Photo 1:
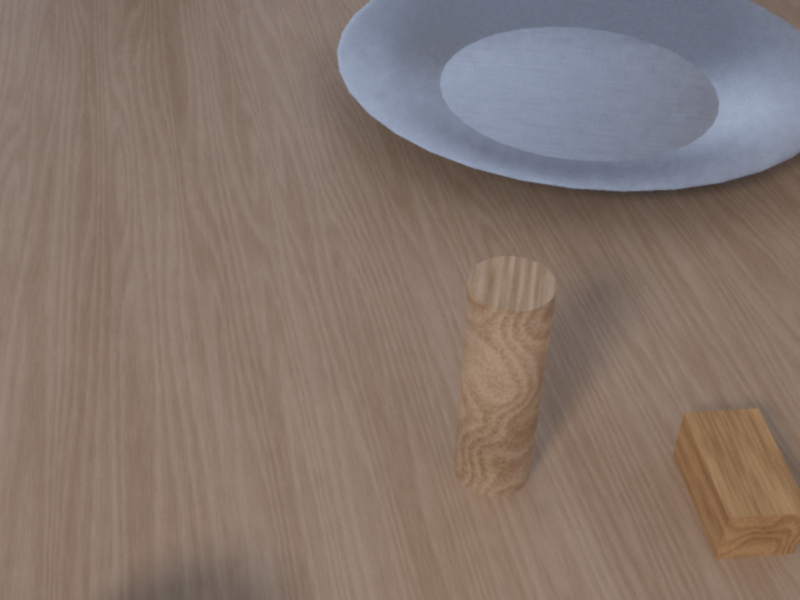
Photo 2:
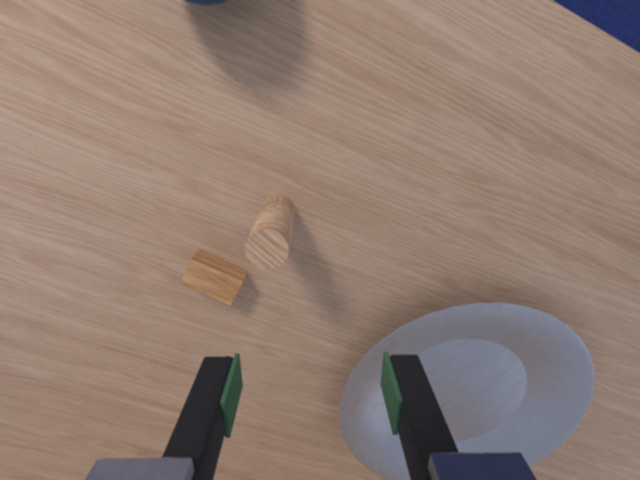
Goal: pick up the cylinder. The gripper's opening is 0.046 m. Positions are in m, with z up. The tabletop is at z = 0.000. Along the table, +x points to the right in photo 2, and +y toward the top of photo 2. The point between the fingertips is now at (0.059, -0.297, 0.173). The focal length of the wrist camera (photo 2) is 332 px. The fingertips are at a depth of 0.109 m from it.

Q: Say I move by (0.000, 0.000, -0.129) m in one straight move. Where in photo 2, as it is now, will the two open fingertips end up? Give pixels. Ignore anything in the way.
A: (278, 229) and (345, 229)

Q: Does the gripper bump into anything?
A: Yes

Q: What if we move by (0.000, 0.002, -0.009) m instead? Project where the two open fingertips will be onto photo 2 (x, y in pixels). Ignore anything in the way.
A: (246, 345) and (376, 344)

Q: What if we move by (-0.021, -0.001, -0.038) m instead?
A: (210, 307) and (317, 307)
